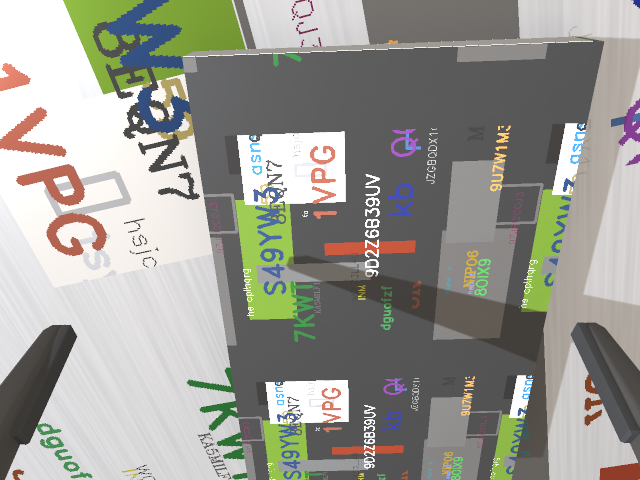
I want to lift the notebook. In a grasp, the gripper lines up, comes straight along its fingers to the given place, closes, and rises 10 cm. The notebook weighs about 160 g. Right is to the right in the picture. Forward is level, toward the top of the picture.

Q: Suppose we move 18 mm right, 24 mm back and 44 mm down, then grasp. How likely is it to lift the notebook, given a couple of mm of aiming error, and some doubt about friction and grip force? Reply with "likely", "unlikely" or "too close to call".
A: likely
